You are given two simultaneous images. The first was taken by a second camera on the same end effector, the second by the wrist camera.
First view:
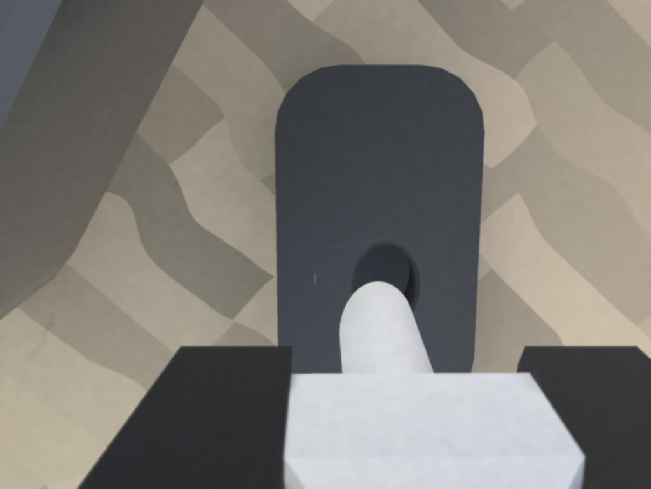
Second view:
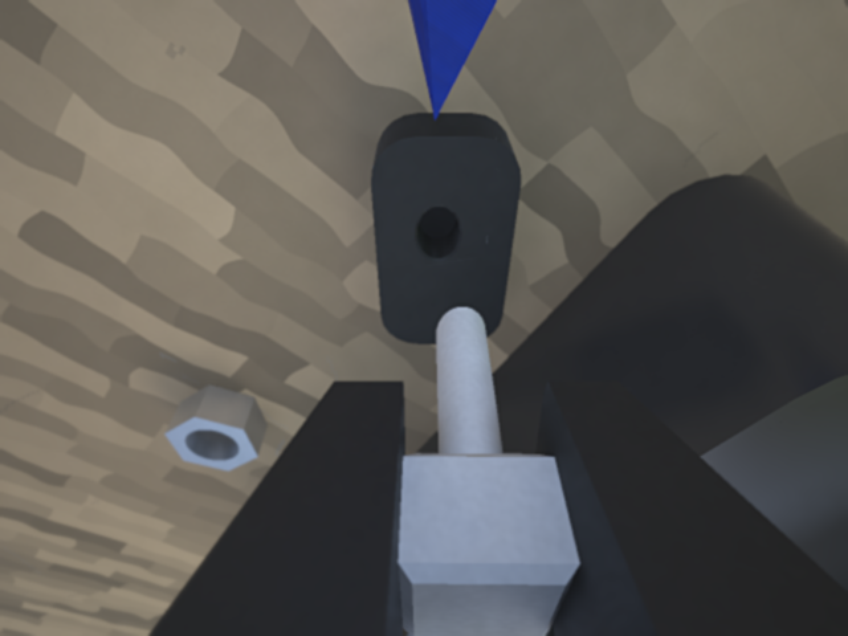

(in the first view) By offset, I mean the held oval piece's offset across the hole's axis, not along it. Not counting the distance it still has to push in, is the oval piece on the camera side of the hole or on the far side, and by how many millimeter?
On the camera side, 3 mm.

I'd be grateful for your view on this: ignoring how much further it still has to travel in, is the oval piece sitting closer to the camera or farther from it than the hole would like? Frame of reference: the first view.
closer

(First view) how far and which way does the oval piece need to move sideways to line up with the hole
2 mm right

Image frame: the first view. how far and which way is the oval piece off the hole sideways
2 mm left
